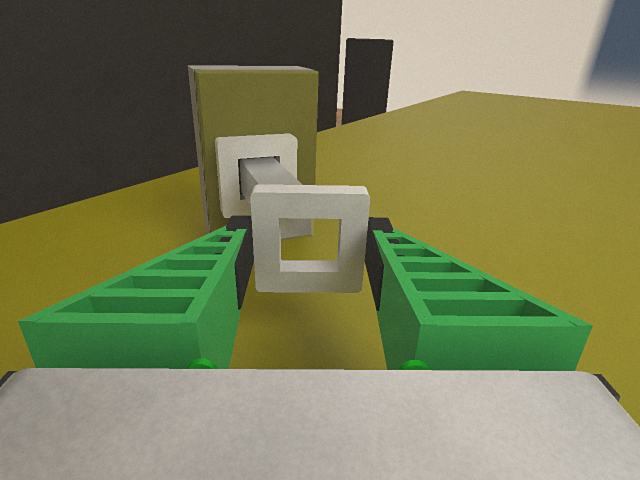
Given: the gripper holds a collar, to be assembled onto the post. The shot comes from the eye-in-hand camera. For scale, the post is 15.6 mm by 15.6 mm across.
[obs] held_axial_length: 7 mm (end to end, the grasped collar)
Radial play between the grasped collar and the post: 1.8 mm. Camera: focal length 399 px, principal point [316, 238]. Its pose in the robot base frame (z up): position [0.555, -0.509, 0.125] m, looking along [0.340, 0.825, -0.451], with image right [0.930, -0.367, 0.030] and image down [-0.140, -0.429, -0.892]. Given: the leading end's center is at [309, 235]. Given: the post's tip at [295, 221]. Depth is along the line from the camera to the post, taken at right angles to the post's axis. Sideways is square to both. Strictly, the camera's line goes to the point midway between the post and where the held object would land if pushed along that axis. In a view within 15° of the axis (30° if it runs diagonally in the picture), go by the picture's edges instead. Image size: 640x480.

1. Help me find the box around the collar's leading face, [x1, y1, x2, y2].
[253, 183, 367, 281]
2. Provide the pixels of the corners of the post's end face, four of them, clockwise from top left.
[279, 208], [311, 204], [310, 234], [280, 238]
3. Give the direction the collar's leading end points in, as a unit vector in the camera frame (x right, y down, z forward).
[-0.02, -0.46, 0.89]
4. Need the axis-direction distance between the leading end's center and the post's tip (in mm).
10.2
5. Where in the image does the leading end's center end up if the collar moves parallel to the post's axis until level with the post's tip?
[299, 223]
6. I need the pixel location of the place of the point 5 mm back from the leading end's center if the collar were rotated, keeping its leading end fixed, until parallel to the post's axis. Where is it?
[315, 242]
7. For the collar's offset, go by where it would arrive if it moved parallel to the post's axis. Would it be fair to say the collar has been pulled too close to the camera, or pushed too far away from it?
pushed
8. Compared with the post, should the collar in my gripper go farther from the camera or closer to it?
It should go closer to the camera.
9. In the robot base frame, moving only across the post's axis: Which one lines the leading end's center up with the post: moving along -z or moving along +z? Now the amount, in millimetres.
0.9 mm +z
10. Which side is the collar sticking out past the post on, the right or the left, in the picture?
right
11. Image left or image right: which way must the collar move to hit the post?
Image left
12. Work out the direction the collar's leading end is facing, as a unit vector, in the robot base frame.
[0.35, 0.94, 0.01]
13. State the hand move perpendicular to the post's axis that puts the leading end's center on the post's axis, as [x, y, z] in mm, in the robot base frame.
[-1.4, 0.0, 0.9]
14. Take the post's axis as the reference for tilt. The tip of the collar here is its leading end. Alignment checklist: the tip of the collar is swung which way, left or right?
right
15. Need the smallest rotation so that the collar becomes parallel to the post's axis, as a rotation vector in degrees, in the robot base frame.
[-1, 0, 21]
